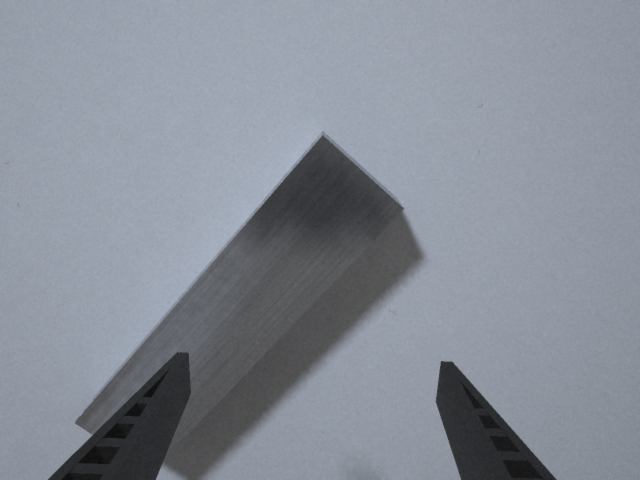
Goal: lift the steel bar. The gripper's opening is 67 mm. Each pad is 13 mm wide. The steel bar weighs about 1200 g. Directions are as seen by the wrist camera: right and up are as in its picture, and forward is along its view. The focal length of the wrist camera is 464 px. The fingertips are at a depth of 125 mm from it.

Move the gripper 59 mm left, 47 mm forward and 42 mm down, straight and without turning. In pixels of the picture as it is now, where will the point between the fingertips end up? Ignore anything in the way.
(157, 452)

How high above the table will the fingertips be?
53 mm

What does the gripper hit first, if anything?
Nothing
